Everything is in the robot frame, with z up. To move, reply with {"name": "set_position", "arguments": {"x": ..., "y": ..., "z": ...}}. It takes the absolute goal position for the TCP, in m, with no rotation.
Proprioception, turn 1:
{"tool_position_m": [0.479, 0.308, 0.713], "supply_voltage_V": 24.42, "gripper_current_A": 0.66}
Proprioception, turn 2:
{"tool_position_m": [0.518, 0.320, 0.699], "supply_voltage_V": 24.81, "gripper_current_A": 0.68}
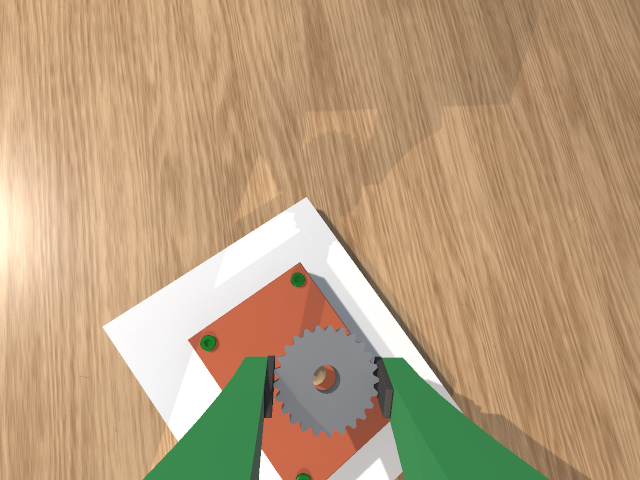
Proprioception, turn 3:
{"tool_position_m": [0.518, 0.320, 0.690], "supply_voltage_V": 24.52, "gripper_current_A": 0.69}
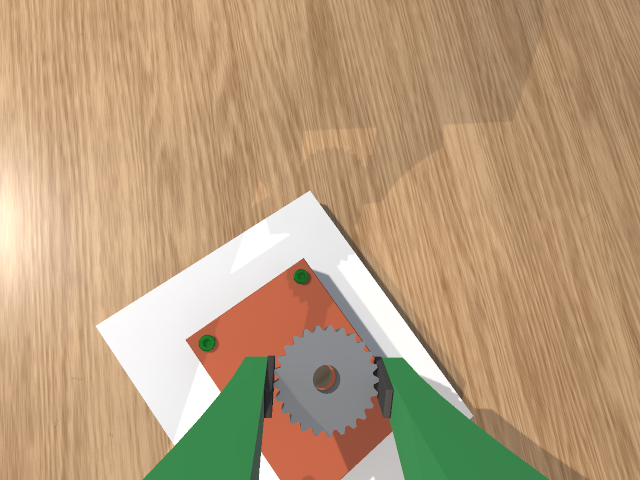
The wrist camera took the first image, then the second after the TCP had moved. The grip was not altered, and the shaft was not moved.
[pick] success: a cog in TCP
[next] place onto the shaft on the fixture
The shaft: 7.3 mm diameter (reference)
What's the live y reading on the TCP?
0.320
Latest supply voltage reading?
24.52 V
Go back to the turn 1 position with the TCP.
{"name": "set_position", "arguments": {"x": 0.479, "y": 0.308, "z": 0.713}}
